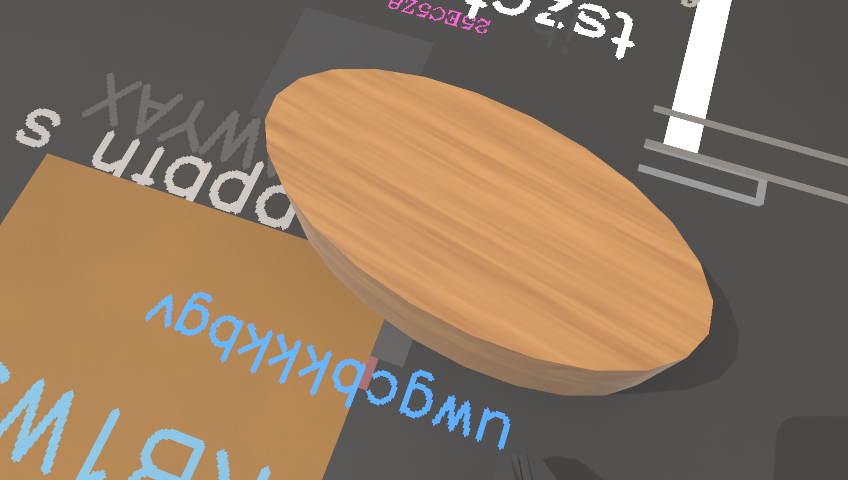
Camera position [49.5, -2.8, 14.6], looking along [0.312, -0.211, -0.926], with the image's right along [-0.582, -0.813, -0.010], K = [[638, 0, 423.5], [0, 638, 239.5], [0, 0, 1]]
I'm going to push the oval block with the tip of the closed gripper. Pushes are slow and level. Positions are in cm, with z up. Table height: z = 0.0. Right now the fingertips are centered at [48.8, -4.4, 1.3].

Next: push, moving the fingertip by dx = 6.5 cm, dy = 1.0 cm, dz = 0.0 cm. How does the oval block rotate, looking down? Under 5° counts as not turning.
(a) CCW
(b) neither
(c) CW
b

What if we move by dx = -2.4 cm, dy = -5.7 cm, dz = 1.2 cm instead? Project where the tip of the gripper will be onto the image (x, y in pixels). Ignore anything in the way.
[845, 396]

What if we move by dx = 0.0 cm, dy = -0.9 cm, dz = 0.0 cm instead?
[550, 452]
